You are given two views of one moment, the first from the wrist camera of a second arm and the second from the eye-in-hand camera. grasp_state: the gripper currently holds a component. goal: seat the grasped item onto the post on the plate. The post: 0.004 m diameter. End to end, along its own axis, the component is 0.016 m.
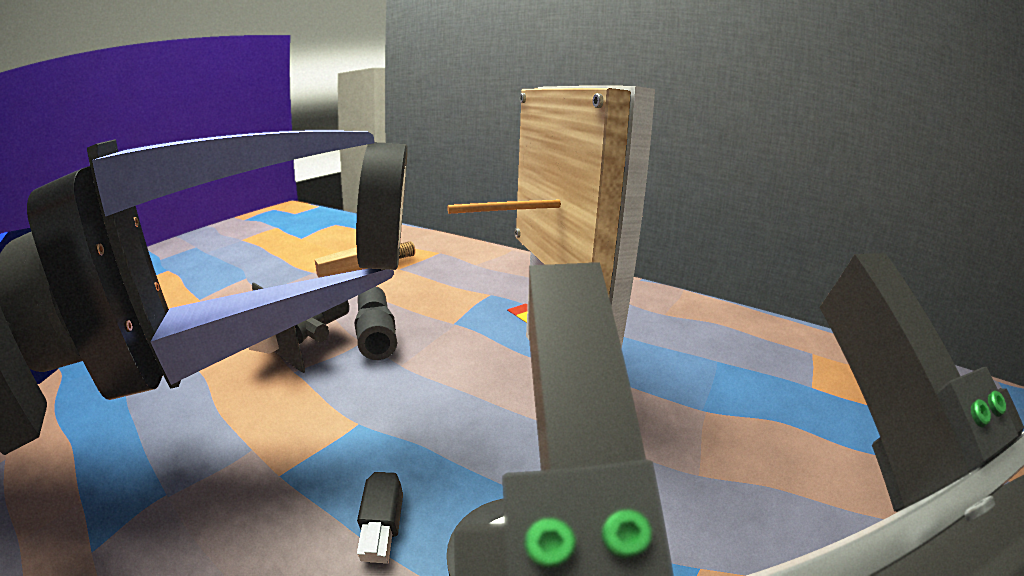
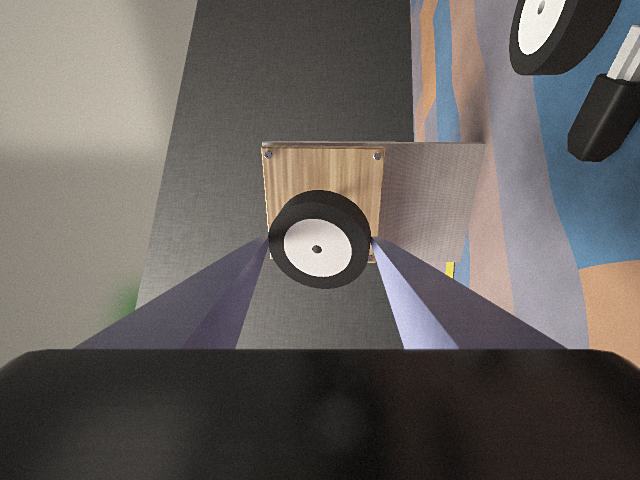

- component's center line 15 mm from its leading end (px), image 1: [368, 205]
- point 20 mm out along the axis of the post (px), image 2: [327, 233]
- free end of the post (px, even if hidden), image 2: [329, 220]
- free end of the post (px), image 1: [448, 209]
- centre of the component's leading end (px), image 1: [401, 207]
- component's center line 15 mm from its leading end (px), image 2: [317, 248]
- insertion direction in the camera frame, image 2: [0.09, -0.42, 0.90]
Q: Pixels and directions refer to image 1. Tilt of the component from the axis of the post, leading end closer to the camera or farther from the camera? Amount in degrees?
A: closer, 5°
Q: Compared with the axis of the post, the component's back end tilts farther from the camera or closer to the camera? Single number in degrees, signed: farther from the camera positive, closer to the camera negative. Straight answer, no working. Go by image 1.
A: 5
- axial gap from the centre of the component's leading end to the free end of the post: 20.9 mm
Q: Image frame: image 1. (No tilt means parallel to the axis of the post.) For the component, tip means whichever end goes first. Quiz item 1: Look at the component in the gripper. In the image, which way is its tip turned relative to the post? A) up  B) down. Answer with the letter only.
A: B
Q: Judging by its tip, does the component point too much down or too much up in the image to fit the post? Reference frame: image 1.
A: down
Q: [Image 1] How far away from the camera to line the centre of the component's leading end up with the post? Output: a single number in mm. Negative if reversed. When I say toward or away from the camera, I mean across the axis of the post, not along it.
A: 0.8
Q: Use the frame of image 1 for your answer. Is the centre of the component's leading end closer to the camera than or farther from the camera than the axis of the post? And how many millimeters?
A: closer, 0.8 mm
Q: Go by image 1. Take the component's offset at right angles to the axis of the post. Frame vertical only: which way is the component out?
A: Toward the top
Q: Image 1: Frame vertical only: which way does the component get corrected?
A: Toward the bottom
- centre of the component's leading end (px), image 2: [323, 233]
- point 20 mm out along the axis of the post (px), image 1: [404, 212]
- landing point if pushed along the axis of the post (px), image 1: [448, 203]
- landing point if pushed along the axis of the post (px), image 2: [325, 220]
